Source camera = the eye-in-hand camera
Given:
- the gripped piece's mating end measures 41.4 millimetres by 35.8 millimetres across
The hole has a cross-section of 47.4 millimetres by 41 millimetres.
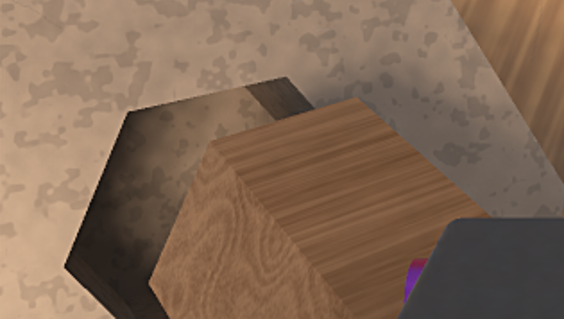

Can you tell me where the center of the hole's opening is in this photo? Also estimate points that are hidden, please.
(231, 220)
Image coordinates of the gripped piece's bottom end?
(296, 225)
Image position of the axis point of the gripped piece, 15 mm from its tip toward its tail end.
(336, 272)
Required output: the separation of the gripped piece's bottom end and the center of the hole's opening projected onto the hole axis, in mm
22.1
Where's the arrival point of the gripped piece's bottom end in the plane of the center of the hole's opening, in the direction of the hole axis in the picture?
(261, 202)
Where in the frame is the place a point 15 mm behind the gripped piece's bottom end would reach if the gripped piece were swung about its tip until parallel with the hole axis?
(324, 243)
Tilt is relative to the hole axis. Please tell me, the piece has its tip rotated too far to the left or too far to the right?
Too far to the left.
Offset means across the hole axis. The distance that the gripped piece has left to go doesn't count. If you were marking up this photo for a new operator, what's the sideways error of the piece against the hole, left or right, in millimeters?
Right, 4.6 mm
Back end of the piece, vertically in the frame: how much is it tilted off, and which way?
16.6°, down
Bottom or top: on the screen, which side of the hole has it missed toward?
top
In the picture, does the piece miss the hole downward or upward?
It misses upward in the picture.
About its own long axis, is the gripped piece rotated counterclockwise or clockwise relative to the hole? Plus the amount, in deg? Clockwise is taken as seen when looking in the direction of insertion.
2.5° counterclockwise
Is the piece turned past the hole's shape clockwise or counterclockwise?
counterclockwise
